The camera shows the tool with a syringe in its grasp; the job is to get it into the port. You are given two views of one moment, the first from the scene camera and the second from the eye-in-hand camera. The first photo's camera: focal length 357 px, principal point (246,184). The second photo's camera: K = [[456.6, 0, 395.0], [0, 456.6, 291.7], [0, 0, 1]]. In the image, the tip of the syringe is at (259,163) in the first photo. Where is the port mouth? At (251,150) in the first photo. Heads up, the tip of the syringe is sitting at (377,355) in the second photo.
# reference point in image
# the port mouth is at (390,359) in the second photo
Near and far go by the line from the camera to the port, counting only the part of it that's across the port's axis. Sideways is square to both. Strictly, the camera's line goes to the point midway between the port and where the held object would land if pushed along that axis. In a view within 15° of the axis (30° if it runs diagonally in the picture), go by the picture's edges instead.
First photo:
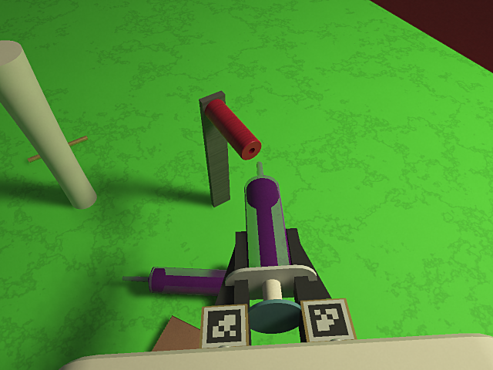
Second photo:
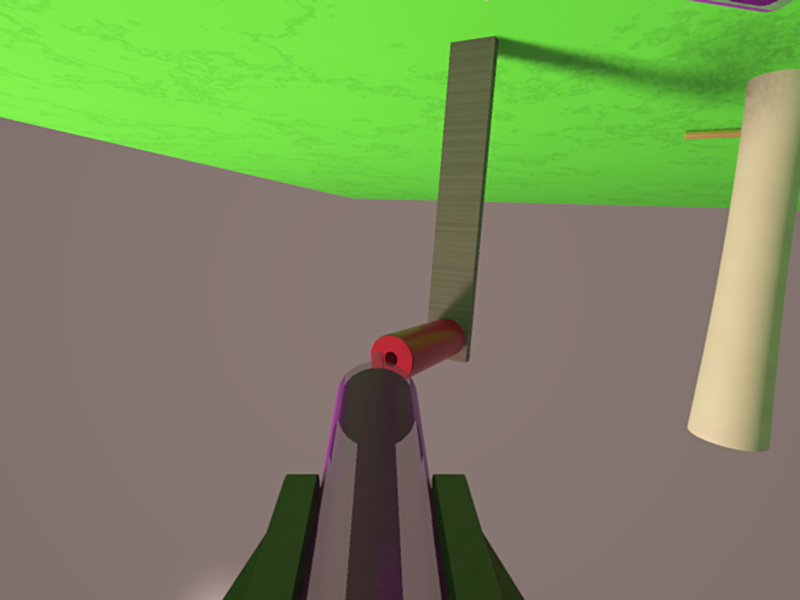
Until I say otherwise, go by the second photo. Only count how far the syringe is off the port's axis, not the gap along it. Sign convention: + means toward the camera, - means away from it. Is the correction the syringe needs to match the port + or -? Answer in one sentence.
The correction is -.
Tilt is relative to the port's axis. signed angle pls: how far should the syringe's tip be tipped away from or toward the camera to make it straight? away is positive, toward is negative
-22°
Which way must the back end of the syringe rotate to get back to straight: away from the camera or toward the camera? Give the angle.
Away from the camera, 22°
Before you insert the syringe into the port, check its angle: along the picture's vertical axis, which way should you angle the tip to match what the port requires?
Down
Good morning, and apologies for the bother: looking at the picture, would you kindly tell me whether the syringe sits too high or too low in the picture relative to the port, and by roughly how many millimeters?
Too high, by 2 mm
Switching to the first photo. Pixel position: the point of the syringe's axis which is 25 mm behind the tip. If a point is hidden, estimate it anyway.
(262,192)
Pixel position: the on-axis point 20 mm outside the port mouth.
(271,173)
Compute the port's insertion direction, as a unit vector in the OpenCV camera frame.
[-0.54, -0.67, 0.51]
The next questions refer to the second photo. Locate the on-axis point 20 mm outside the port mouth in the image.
(353,373)
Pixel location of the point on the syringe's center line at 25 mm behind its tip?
(377,404)
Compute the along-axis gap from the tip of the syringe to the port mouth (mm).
9 mm
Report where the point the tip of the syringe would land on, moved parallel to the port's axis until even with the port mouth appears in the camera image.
(392,350)
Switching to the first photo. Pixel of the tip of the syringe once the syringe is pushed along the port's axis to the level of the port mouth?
(251,154)
